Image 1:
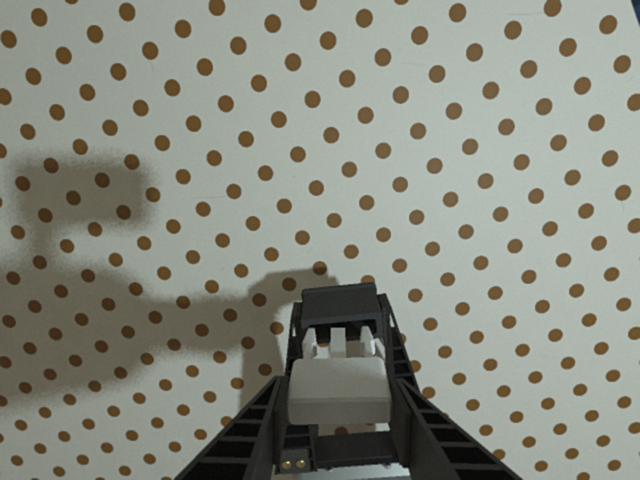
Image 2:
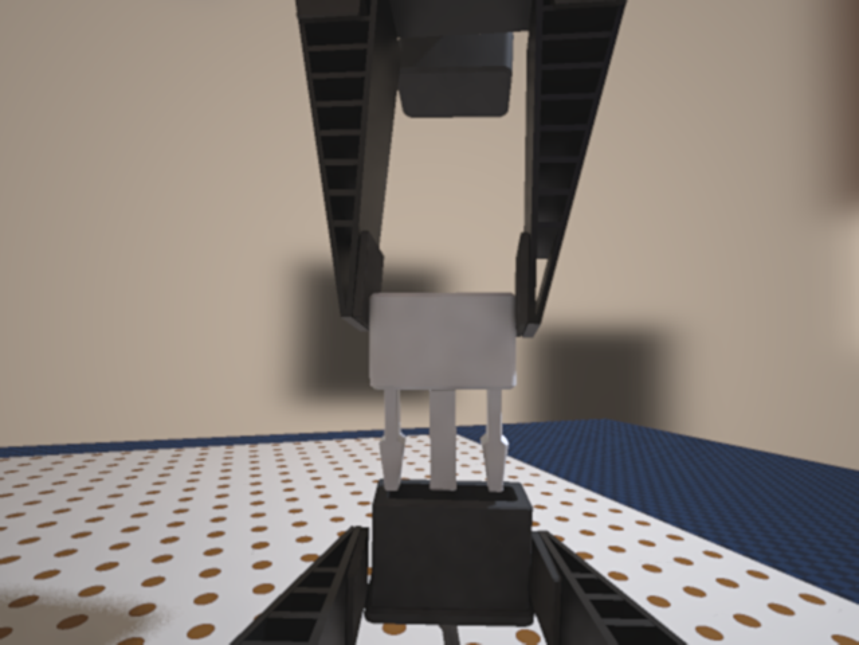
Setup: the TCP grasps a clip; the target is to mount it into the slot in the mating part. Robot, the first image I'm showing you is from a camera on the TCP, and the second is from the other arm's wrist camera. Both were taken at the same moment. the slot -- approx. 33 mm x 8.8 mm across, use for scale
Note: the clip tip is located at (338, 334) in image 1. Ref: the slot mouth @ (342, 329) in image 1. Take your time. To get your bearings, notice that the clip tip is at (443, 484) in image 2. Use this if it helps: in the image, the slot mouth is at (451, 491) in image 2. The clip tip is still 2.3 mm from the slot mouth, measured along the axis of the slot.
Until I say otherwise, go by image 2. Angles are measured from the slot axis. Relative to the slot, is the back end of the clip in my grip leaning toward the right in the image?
No
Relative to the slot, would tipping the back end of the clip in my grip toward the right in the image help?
Yes
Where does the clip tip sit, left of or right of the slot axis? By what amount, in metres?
0.0021 m left
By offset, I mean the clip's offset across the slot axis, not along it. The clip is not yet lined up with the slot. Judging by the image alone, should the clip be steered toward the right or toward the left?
Toward the right
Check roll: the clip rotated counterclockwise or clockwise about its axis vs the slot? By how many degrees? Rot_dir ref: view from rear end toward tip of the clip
3° clockwise
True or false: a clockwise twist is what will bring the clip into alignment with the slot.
False
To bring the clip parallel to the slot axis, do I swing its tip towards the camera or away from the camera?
Away
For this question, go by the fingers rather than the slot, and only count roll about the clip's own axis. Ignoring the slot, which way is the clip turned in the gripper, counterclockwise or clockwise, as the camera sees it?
It's turned counterclockwise in the gripper.
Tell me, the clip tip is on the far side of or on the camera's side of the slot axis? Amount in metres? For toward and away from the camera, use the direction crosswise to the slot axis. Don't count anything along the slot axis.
0.0012 m to the camera's side
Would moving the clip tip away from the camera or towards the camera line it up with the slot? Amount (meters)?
0.0012 m away
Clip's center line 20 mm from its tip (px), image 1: (338, 360)
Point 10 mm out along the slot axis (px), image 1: (343, 342)
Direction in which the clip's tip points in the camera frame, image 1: [0.05, -0.27, 0.96]
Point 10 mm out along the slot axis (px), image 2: (452, 453)
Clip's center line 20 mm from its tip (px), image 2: (443, 405)
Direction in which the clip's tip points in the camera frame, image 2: [0.01, 1.00, 0.00]
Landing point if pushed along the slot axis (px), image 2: (443, 493)
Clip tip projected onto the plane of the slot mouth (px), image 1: (338, 331)
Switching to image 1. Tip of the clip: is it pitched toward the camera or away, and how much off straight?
Away, 4°
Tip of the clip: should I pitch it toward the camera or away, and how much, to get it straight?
Toward, 4°
